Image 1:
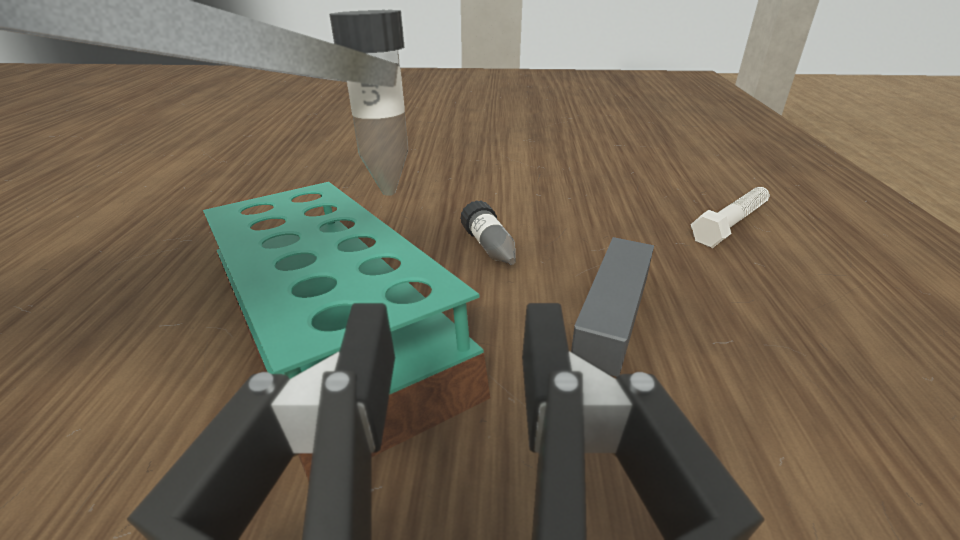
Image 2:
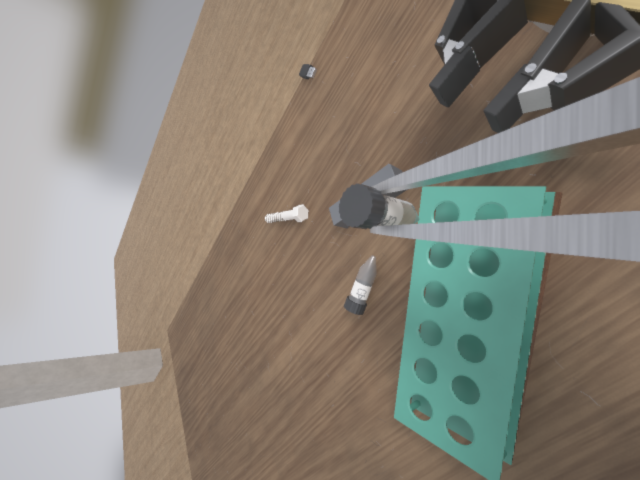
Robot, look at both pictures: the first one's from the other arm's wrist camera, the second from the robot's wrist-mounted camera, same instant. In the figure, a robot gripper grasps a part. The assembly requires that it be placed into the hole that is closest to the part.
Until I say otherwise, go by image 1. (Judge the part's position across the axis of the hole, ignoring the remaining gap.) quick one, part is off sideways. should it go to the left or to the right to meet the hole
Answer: to the right
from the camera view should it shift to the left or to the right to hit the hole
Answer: to the right
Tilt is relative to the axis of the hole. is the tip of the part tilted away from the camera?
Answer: yes
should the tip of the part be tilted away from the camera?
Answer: no
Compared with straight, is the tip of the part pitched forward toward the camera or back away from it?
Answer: The tip is pitched back away from the camera.
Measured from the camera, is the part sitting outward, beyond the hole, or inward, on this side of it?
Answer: Outward
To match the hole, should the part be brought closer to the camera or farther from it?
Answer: Closer
